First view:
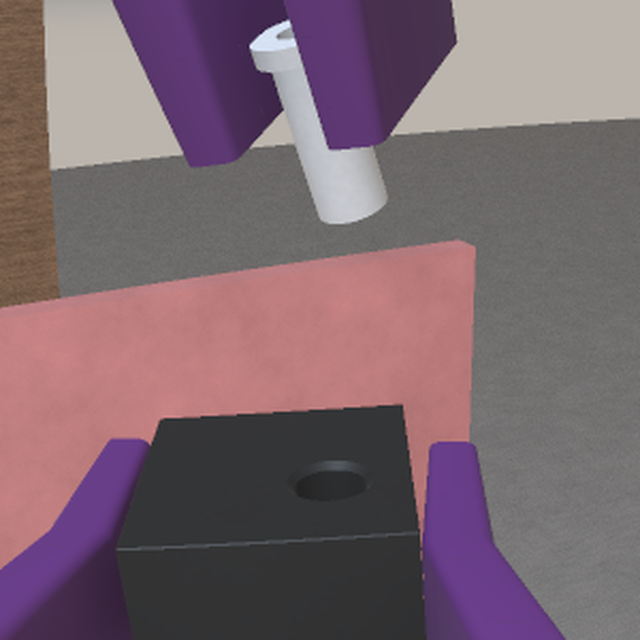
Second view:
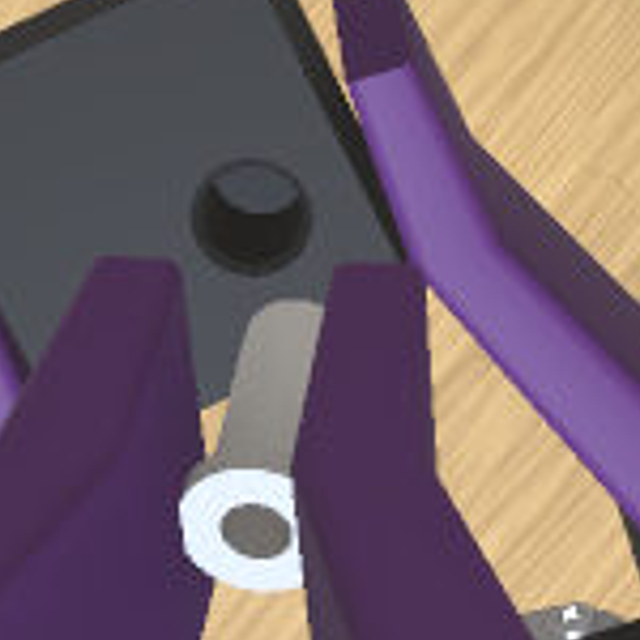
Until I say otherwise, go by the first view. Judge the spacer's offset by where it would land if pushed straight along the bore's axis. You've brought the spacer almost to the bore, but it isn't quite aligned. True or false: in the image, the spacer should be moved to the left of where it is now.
True
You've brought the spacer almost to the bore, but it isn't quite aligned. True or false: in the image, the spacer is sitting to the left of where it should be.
False
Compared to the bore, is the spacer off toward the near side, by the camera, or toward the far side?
Toward the near side, 1 mm.
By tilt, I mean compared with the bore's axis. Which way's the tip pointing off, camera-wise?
Away from the camera.
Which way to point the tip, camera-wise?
Toward the camera.
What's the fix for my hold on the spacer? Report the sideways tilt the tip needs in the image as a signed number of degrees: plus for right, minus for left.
-13°
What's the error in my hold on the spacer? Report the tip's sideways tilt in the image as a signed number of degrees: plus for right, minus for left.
13°
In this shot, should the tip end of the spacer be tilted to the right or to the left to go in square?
It should be tilted to the left.
